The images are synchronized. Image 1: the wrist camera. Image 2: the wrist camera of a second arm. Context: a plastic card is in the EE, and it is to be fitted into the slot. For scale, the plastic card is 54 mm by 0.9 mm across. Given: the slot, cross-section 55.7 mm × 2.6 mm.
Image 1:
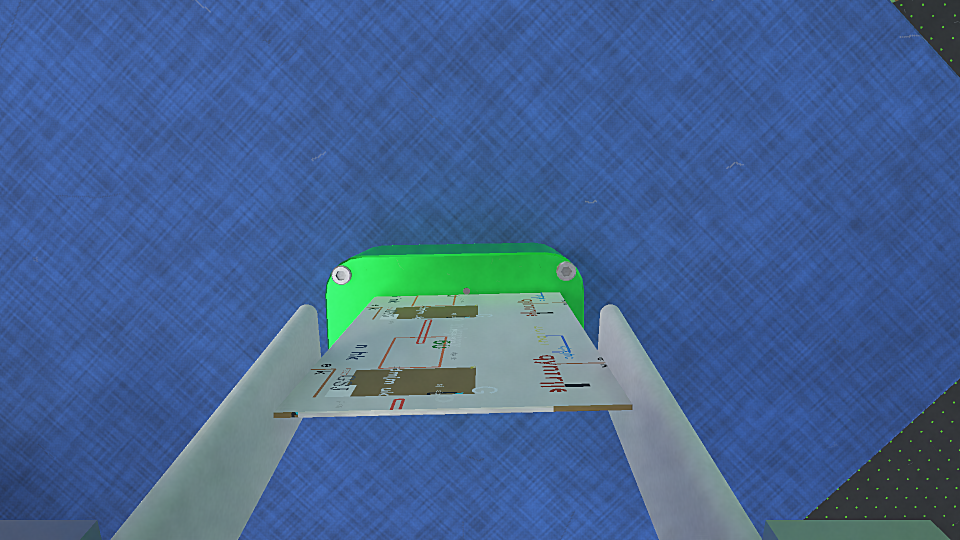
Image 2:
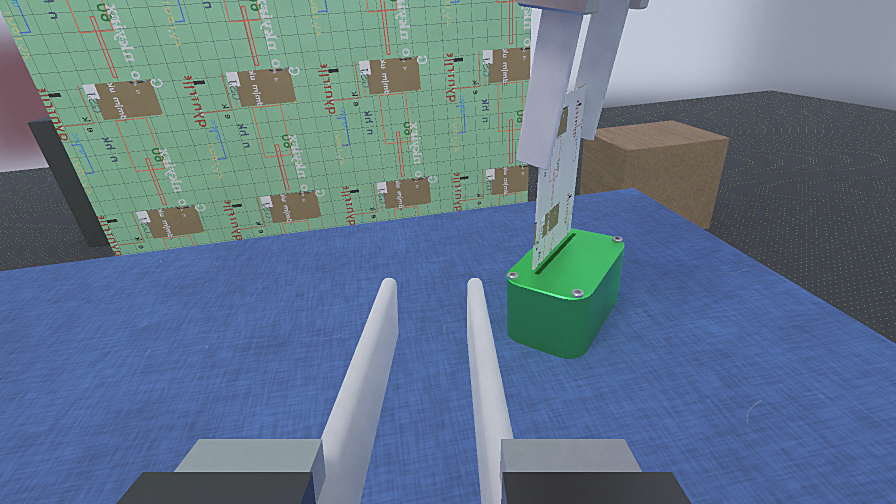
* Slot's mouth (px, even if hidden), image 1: [466, 304]
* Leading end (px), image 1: [467, 295]
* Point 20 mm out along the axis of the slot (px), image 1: [465, 318]
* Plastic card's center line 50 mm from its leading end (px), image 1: [460, 344]
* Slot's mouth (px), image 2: [557, 252]
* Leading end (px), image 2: [552, 249]
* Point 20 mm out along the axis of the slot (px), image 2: [558, 220]
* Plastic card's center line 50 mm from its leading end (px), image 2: [560, 165]
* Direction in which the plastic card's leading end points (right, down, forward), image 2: [0.04, 0.87, 0.49]
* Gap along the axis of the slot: 0.0012 m
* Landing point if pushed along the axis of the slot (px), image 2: [552, 251]
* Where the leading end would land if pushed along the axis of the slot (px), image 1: [467, 295]

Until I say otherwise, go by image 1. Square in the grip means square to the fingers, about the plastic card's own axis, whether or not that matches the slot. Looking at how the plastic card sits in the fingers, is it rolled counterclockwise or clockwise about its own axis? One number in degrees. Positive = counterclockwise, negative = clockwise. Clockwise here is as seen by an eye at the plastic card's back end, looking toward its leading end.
+1

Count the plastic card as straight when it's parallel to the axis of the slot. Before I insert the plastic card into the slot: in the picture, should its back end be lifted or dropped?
Lifted

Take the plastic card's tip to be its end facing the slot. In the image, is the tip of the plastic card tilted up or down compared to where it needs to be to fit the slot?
up

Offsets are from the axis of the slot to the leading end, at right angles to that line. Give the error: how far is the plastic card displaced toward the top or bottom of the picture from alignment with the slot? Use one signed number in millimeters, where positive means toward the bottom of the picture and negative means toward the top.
-2.9 mm

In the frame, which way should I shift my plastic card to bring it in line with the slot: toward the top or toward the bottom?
bottom

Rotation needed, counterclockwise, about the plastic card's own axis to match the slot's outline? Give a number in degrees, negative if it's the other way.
0

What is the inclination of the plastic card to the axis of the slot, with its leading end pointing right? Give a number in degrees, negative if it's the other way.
0
